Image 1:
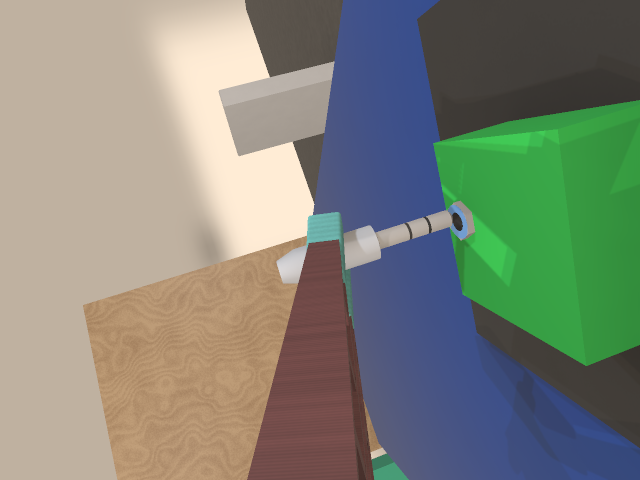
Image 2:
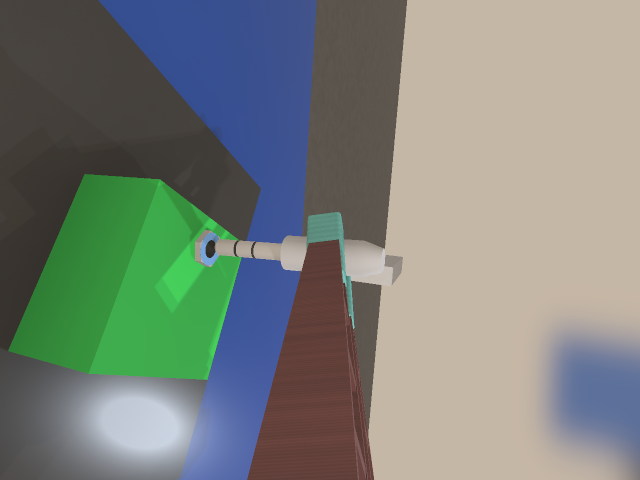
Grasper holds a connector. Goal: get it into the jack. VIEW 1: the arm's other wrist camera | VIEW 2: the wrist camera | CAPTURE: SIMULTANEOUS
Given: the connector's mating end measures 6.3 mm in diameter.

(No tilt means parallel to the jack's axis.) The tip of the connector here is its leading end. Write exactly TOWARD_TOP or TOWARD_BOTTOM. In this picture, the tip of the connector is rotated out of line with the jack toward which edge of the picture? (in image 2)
TOWARD_BOTTOM
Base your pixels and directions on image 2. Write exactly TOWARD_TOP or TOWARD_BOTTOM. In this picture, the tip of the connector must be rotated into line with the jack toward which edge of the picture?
TOWARD_TOP
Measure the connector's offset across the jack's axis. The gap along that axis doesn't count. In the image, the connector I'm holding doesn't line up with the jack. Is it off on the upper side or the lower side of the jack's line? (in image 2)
upper
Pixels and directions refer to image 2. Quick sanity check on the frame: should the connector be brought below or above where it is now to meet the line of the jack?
Below
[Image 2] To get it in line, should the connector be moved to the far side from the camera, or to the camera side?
To the camera side, 2.2 mm.
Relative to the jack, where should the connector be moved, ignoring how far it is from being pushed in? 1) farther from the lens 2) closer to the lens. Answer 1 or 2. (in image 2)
2
